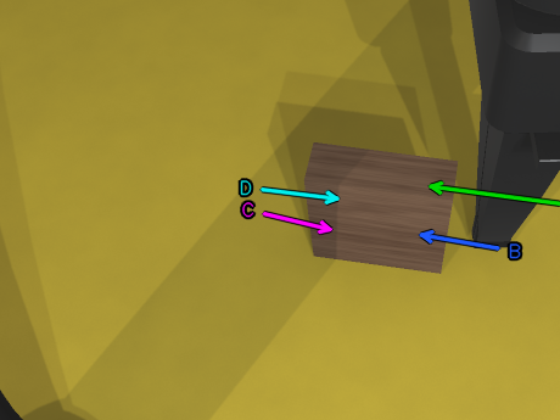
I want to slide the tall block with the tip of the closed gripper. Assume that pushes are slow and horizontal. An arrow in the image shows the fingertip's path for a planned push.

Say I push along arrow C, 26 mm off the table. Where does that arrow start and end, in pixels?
From (264, 213) to (330, 229)

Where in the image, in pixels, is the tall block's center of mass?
(381, 211)

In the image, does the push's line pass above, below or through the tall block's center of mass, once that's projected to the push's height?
Below it

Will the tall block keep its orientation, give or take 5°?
No
